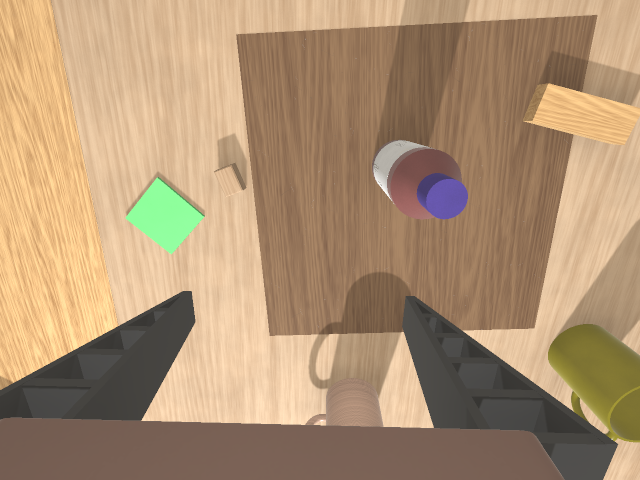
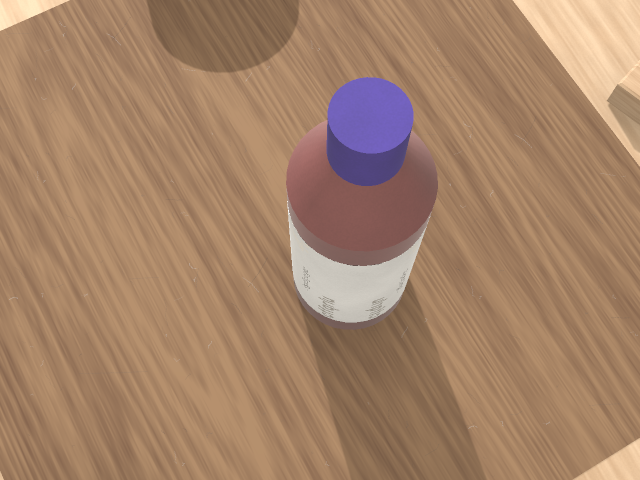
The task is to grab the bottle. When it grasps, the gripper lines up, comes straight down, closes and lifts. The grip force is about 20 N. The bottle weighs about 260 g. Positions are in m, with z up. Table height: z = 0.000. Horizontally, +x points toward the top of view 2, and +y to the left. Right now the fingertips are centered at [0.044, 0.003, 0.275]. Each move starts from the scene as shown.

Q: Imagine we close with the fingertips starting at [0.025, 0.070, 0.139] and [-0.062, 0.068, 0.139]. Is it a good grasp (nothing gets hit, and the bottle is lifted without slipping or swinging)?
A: Yes

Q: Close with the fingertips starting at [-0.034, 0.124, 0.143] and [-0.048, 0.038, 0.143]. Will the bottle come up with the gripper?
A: No.

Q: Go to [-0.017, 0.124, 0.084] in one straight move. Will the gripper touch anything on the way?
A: Yes.

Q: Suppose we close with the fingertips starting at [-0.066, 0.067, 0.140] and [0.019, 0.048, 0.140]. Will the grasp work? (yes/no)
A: no

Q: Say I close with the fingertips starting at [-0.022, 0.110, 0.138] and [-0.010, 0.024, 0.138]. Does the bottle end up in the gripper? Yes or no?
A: Yes

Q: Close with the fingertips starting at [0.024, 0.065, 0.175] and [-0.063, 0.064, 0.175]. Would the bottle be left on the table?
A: Yes.
